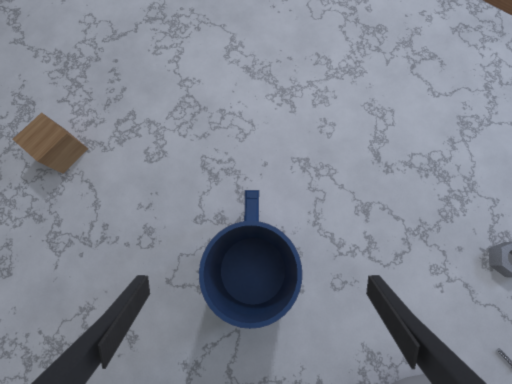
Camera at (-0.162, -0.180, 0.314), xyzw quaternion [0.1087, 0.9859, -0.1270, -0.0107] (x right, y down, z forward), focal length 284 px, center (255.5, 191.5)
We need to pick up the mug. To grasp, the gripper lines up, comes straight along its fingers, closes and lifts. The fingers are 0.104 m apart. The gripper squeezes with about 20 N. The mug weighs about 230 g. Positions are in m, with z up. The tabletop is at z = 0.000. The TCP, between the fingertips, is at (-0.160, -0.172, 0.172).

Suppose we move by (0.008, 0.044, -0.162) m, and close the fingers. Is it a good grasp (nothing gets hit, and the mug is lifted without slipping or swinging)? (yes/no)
no
